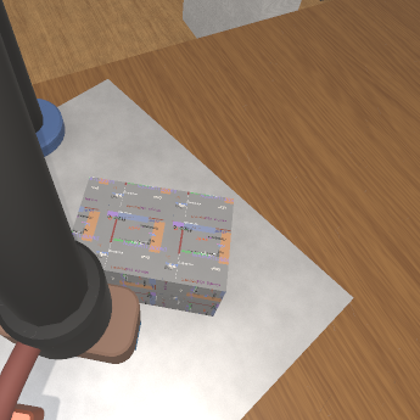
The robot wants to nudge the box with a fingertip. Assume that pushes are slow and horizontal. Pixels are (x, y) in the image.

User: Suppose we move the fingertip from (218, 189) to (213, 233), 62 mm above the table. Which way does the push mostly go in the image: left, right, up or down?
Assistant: down

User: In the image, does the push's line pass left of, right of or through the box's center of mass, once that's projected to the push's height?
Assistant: Right of it

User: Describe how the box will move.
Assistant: It slides, and turns clockwise by about 20° (seen from above).
